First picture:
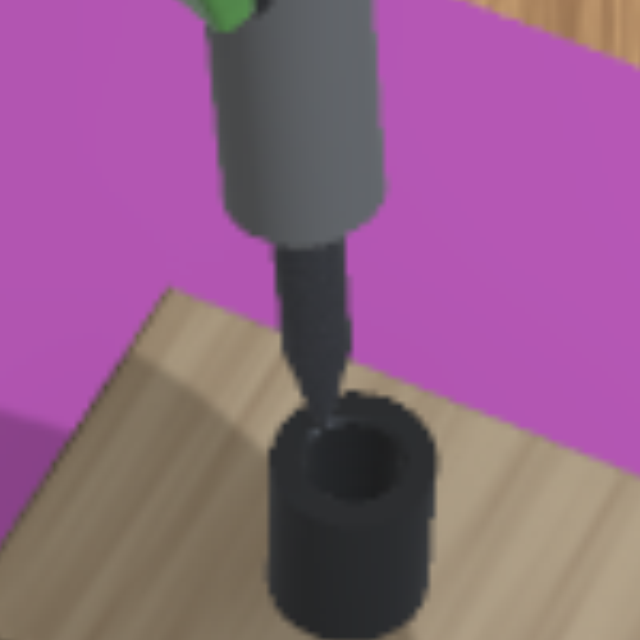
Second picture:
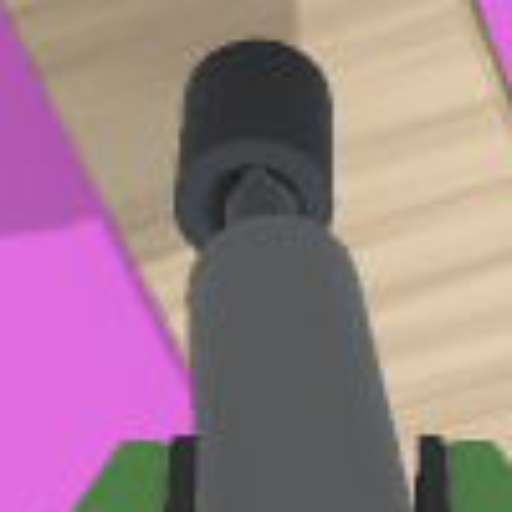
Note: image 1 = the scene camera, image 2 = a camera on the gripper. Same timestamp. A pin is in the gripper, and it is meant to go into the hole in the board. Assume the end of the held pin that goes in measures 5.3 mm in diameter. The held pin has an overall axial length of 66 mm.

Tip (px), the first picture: [323, 427]
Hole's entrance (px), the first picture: [353, 459]
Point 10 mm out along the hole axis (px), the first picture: [357, 376]
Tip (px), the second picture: [255, 171]
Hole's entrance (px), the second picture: [253, 206]
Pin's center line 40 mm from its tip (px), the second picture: [291, 423]
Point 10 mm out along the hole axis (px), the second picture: [250, 284]
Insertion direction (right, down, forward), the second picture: [0.00, -0.49, 0.87]
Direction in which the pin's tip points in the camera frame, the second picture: [-0.08, -0.30, 0.95]
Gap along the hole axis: 0 mm
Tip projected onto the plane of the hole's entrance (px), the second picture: [255, 169]
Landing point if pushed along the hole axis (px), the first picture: [323, 429]
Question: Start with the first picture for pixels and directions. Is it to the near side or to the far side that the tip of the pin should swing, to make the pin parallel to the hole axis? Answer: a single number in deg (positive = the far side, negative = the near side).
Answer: 12
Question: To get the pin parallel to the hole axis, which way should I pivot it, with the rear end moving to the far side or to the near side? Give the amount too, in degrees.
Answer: Near side, 12°
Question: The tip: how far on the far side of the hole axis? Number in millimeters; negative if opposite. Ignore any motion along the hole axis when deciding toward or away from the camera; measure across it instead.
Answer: 3
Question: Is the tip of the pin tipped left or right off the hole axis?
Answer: Right
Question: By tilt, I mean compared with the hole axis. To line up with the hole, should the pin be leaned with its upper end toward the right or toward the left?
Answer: Its upper end should be leaned toward the right.
